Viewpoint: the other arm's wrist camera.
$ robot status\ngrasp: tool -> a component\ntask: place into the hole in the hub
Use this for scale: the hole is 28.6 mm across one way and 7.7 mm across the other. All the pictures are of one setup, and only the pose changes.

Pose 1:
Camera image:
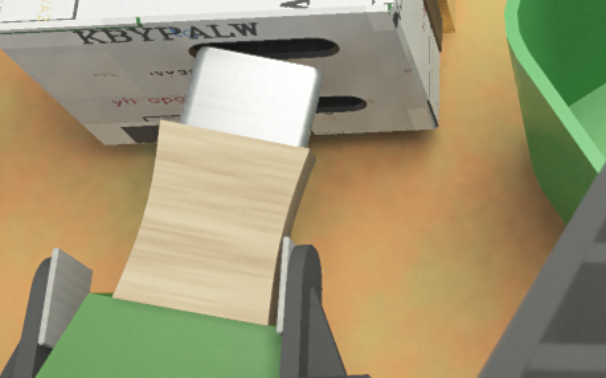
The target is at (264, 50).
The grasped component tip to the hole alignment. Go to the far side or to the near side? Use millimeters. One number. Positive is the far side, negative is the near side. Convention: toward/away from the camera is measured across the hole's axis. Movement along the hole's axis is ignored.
+1
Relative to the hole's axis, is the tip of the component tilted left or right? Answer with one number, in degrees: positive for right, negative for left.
+8.8

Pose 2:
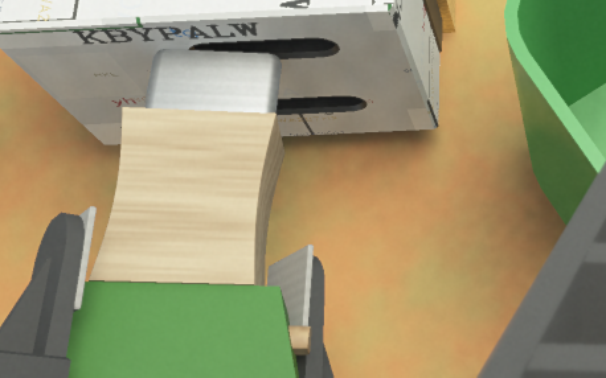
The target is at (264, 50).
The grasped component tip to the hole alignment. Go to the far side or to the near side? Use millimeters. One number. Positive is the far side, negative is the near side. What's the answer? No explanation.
-3
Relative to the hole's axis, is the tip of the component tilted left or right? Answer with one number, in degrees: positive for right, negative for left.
+2.4

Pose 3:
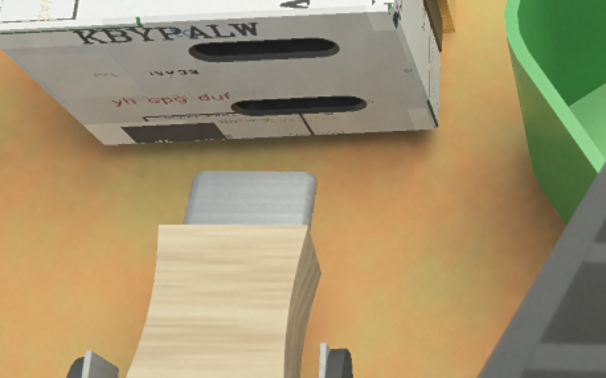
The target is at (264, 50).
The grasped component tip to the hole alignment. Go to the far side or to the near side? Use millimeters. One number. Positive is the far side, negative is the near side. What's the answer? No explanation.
-16
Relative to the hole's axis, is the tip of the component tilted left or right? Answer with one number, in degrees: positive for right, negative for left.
+4.6

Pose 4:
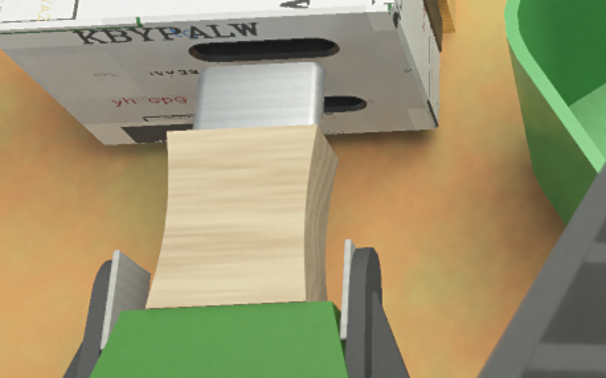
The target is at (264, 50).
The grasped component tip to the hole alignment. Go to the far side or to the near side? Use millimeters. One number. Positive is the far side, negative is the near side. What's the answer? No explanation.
0
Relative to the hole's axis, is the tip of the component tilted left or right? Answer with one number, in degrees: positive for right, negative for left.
0.0

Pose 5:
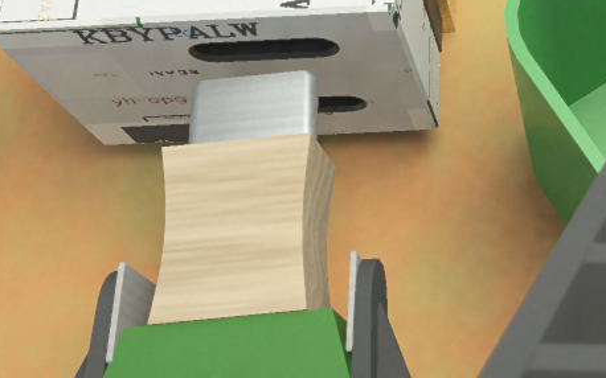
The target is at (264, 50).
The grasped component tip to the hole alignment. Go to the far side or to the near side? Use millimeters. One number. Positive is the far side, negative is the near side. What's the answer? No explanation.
-2
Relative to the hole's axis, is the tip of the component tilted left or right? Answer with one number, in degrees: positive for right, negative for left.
-2.2
